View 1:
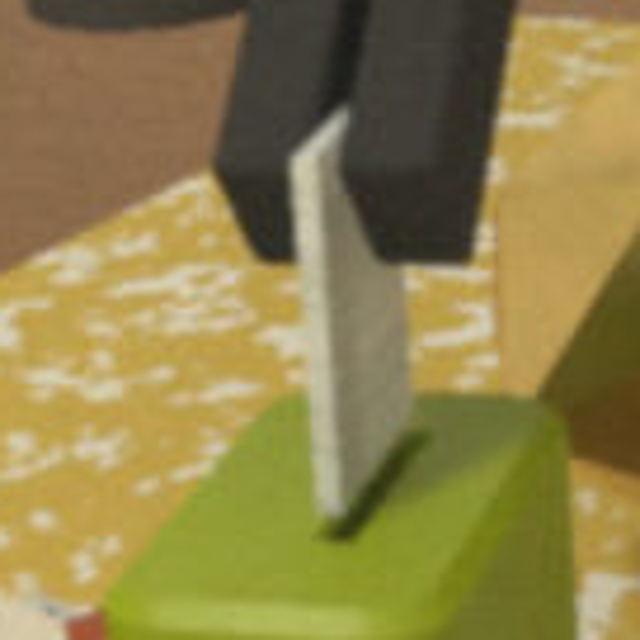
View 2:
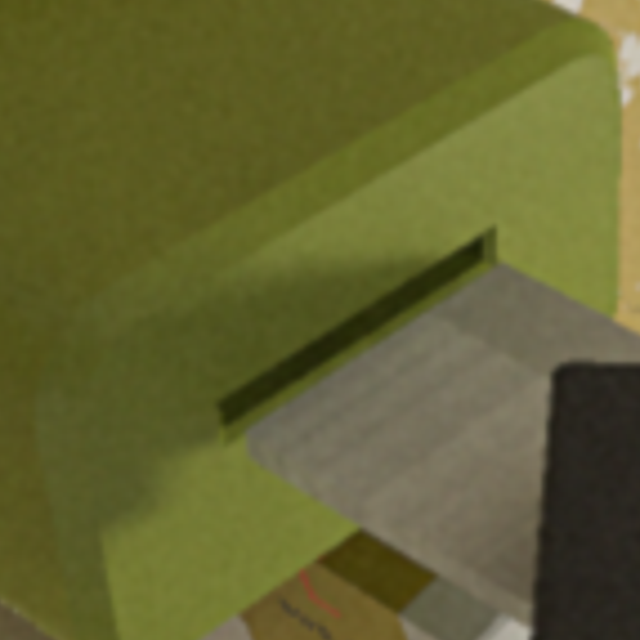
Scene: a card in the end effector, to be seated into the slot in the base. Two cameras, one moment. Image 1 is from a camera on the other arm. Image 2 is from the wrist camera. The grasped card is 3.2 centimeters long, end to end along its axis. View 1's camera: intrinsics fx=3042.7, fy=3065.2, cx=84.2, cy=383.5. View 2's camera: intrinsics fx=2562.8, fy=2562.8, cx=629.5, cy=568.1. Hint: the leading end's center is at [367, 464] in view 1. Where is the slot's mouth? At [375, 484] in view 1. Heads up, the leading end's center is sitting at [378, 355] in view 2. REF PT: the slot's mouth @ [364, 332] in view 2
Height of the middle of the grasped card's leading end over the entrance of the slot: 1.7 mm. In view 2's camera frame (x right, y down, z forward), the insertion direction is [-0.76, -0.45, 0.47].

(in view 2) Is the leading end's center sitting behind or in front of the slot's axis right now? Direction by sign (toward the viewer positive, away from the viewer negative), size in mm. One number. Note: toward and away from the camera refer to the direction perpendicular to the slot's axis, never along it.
-0.2
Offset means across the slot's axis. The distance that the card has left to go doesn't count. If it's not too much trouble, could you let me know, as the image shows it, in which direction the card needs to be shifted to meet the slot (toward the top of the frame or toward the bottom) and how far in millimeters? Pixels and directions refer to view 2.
Toward the top of the frame, 0.9 mm
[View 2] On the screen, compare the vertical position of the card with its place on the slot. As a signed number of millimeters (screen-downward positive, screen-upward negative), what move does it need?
-0.9 mm
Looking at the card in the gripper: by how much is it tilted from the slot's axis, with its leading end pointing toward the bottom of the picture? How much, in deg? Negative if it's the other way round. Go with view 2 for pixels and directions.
+1
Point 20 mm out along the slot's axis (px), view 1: [358, 271]
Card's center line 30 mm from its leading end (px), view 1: [345, 139]
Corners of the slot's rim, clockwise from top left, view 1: [399, 433], [424, 434], [350, 539], [322, 538]
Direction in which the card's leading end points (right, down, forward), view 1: [0.10, 0.93, 0.34]
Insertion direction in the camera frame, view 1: [0.11, 0.94, 0.34]
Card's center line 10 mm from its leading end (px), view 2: [488, 417]
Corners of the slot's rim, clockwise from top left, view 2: [226, 404], [490, 236], [490, 265], [230, 434]
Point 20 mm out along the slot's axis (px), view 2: [590, 462]
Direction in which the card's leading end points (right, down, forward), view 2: [-0.76, -0.44, 0.48]
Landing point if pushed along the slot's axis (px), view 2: [359, 344]
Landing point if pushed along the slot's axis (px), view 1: [369, 481]
